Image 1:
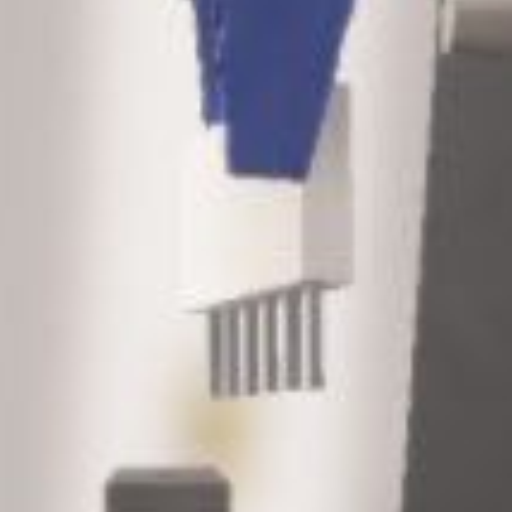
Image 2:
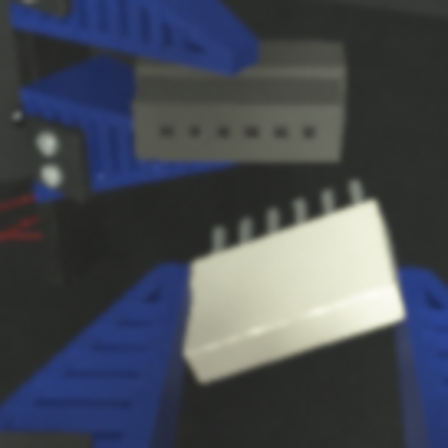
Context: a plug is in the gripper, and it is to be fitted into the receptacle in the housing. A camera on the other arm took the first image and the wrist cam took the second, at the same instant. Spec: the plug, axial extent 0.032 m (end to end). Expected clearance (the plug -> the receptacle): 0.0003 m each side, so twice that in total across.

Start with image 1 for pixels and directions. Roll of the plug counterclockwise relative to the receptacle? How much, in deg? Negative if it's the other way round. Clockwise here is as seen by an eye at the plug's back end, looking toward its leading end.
21.9
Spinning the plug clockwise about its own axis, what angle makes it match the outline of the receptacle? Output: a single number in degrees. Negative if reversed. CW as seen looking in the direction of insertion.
21.9
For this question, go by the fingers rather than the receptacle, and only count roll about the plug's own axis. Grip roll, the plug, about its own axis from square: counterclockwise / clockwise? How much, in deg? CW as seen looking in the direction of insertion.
counterclockwise, 21.9 degrees
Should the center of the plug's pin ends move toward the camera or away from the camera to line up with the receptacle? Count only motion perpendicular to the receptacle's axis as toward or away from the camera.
toward
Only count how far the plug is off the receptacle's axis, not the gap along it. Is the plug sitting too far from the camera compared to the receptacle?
Yes
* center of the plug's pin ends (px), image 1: [259, 394]
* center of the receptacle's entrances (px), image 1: [166, 473]
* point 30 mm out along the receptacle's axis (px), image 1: [166, 187]
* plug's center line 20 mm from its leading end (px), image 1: [259, 218]
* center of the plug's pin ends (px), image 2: [287, 208]
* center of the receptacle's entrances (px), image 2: [237, 133]
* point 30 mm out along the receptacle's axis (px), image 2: [227, 231]
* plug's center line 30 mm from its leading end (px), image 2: [294, 327]
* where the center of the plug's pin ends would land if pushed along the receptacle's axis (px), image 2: [287, 183]
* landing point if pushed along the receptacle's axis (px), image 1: [259, 469]
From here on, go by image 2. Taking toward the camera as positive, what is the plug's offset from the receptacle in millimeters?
-10 mm
